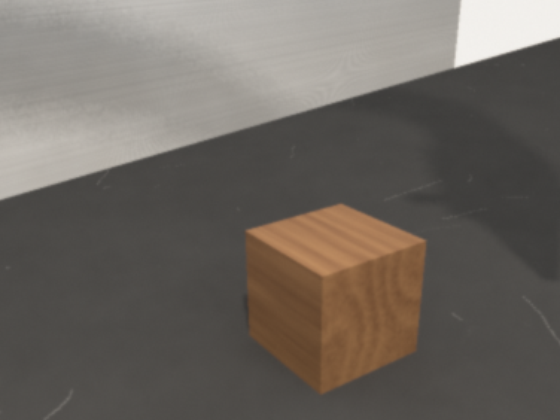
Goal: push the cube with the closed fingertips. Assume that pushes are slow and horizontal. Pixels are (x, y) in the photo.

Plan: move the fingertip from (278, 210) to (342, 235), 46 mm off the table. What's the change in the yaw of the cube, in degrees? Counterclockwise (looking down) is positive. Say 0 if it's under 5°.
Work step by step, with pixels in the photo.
In the photo, it goes mostly right.
The center of mass is at (331, 291). Projected to the push's height, it's at (332, 245).
The push's line passes above the center of mass.
Pushing right, above the center of mass, turns it clockwise.
Answer: -22
